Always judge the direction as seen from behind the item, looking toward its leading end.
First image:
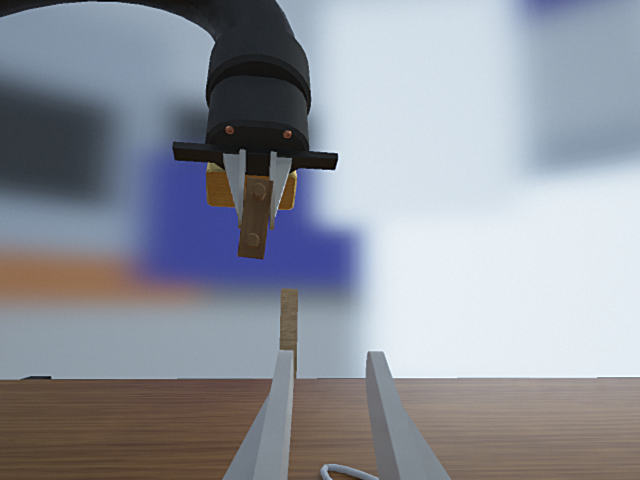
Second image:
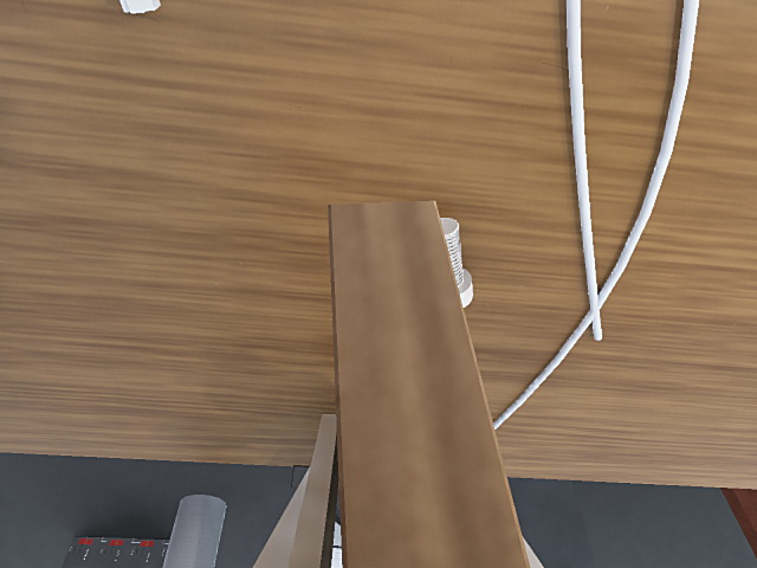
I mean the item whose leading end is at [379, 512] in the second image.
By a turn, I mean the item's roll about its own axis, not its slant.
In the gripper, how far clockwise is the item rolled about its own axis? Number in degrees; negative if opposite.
-5

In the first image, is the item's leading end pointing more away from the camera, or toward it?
Toward
